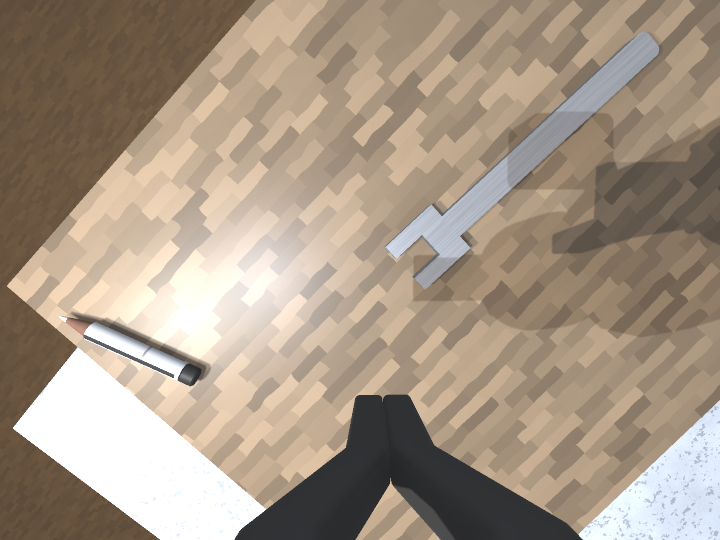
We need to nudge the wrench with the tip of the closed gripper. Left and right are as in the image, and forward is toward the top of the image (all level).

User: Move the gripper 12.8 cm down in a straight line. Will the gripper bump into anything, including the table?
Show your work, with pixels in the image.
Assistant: Path of the gripper's tip: (382, 412) to (369, 317)
Height above the table: 15.1 cm to 2.3 cm
Nothing is in the way.
Answer: No
